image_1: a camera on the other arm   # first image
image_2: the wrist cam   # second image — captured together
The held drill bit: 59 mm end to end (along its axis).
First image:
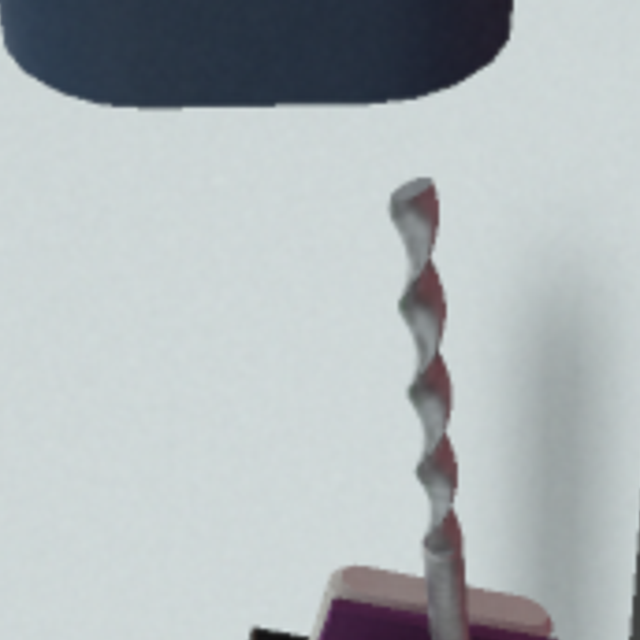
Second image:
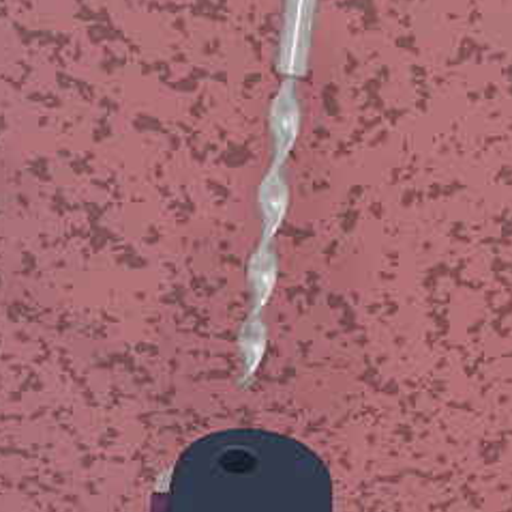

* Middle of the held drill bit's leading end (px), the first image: (411, 188)
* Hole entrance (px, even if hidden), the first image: (398, 40)
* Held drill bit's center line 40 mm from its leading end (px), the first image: (448, 608)
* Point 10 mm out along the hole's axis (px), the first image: (394, 190)
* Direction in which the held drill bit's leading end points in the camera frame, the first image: [-0.10, -0.66, -0.75]
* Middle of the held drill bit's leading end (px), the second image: (245, 383)
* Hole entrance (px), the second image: (238, 459)
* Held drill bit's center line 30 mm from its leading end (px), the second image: (286, 99)
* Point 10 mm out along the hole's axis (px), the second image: (248, 386)
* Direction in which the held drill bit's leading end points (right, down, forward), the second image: [-0.20, 0.88, 0.44]
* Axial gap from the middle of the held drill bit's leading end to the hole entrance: 9.6 mm
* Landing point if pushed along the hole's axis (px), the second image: (236, 453)
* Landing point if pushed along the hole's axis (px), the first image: (417, 43)
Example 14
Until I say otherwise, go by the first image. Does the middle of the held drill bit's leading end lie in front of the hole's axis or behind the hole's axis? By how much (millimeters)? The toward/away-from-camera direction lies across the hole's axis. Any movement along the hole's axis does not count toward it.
In front, 0.3 mm
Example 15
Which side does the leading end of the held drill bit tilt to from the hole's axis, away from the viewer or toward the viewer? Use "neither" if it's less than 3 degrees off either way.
neither
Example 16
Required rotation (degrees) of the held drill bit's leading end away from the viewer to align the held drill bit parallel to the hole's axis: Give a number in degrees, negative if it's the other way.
0.7
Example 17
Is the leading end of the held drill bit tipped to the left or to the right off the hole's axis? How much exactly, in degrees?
Left, 5.8 degrees
